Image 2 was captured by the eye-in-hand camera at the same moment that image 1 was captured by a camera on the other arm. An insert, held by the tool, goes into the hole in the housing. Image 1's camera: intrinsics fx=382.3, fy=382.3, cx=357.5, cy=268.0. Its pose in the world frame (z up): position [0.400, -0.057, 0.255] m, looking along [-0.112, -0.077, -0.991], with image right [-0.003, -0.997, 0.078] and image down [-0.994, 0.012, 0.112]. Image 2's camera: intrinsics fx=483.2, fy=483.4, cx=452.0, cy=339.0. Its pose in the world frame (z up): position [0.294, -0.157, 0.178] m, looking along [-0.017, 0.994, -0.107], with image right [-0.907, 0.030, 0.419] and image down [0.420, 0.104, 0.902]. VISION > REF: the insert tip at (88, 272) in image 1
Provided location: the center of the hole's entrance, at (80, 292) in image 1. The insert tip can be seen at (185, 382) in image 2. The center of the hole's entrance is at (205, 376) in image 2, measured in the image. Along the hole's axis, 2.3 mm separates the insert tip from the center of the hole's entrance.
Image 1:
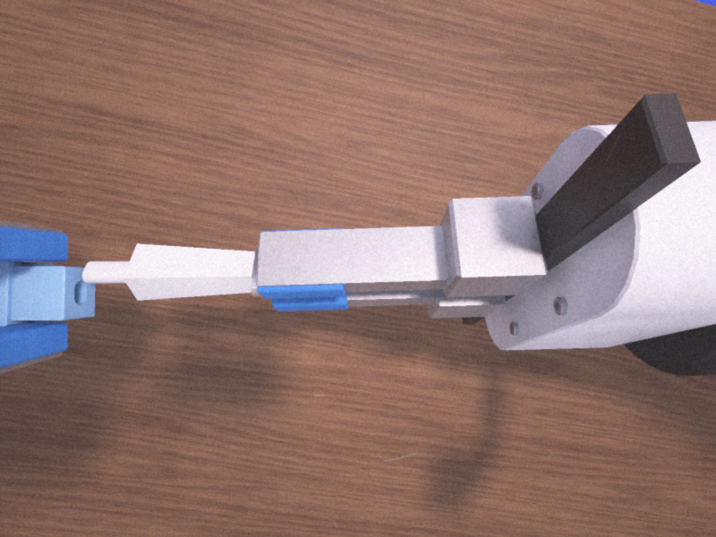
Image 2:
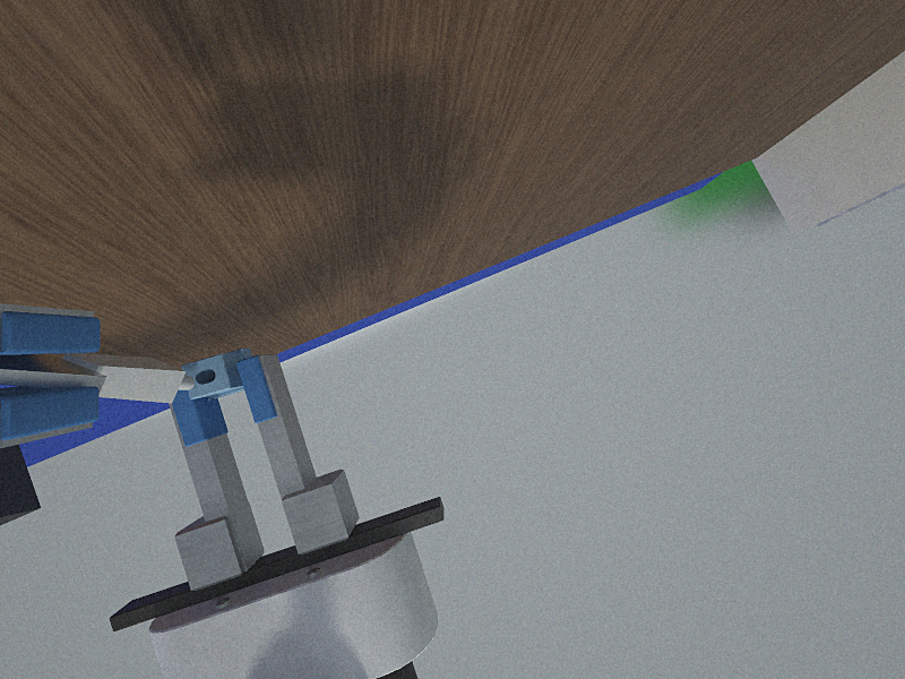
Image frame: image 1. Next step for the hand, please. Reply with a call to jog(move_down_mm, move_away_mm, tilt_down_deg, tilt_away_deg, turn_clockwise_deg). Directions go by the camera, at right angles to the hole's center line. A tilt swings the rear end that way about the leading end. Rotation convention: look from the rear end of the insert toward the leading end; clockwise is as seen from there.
jog(6.3, 0.0, 0, -7, -37)

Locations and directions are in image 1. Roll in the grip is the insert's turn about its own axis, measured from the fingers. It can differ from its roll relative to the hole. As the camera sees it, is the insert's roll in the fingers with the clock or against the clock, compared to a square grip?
with the clock

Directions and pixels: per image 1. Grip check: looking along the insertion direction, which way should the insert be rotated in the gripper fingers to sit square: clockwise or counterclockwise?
Counterclockwise
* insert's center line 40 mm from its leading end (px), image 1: (222, 272)
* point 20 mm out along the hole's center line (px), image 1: (144, 292)
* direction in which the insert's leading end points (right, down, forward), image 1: [-1.00, 0.00, -0.10]
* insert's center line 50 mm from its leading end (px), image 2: (75, 374)
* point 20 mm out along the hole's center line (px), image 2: (174, 380)
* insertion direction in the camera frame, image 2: [-0.01, 0.02, 1.00]
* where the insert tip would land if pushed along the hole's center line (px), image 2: (188, 381)
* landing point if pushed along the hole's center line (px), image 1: (81, 272)

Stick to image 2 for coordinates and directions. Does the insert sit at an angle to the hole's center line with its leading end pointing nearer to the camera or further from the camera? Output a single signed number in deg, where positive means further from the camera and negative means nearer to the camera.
-1
